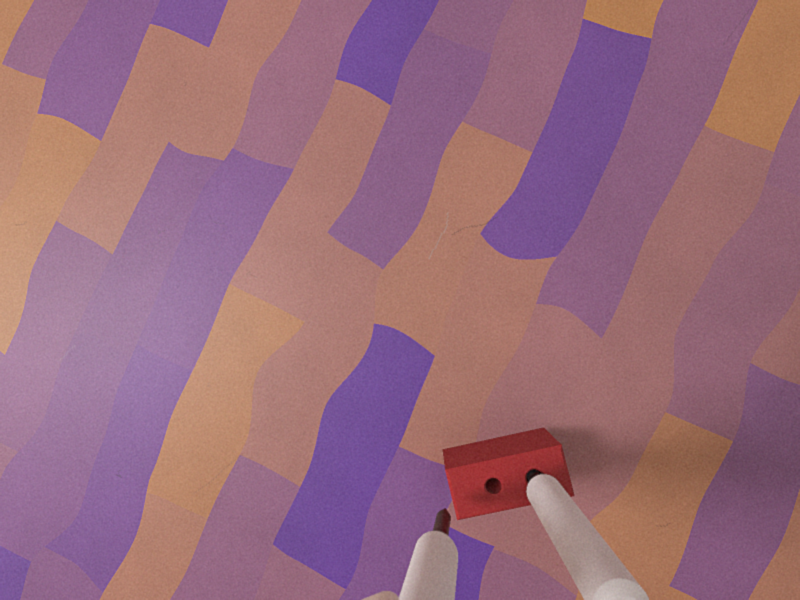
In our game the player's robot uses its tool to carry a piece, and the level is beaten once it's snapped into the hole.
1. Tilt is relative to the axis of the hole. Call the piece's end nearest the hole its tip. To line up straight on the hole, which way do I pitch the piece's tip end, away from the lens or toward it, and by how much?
Toward the lens, 7.9°
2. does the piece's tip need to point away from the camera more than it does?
no
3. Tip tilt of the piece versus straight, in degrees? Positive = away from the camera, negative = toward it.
+7.9°
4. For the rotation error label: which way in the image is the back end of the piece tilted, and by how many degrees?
Left, 5.5°
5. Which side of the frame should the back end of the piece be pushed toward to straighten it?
Right
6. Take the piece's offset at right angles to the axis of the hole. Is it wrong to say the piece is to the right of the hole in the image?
Yes
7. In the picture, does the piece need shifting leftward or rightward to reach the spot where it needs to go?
It needs shifting rightward.
